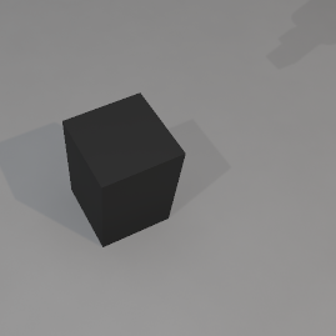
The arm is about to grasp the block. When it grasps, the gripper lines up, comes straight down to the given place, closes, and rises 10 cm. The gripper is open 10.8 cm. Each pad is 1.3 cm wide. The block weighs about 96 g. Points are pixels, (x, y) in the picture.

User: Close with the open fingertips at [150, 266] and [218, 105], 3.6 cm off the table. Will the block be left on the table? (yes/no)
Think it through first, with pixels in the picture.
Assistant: Way in: clear.
The fingers overlap it by 2.2 cm from their tips.
They meet a corner or a slope.
That's too steep for friction to hold.
Answer: yes
